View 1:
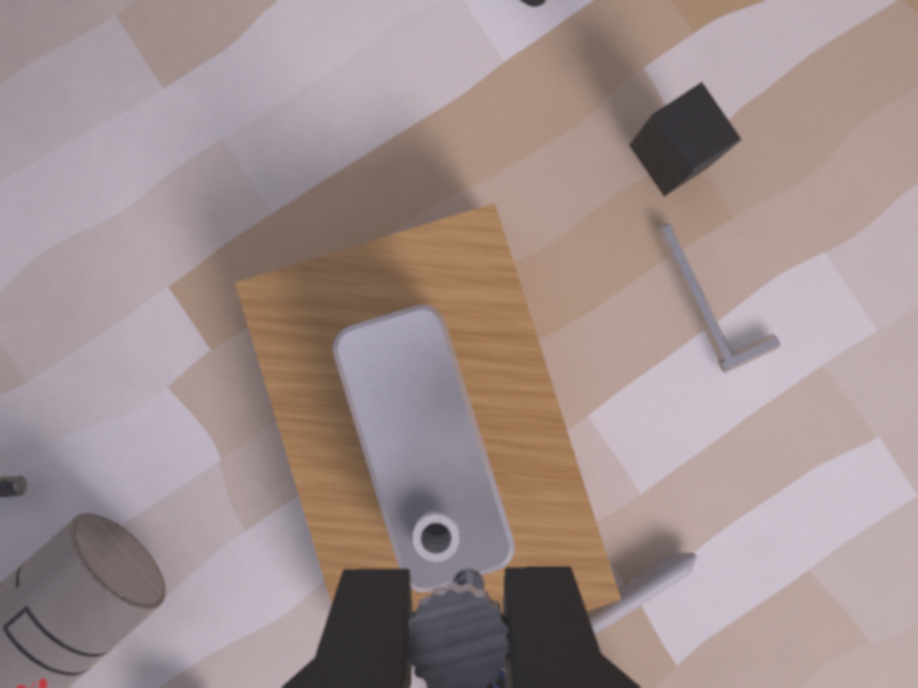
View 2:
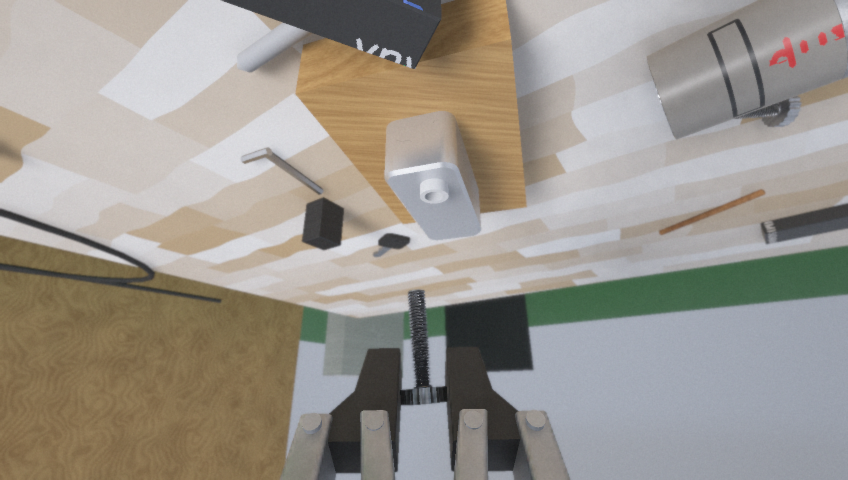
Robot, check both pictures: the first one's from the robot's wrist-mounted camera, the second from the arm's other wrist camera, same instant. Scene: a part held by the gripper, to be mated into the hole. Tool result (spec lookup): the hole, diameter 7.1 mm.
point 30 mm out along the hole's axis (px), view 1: (432, 570)
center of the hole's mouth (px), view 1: (436, 538)
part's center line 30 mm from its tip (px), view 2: (423, 389)
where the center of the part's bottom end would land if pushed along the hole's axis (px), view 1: (465, 542)
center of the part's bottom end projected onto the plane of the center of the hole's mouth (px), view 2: (416, 195)
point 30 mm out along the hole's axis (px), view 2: (436, 274)
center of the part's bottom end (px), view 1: (468, 584)

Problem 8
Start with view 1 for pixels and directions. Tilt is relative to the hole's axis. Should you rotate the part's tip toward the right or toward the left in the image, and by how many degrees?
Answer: Toward the left, 4°

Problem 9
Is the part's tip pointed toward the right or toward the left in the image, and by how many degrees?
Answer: Toward the right, 4°
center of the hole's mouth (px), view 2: (434, 196)
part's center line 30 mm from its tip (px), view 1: (458, 635)
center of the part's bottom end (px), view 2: (416, 291)

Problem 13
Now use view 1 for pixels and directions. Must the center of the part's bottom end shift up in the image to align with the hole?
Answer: yes

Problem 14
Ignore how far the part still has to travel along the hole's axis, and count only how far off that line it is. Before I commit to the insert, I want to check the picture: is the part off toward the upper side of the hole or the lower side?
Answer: It's off toward the lower side in the picture.
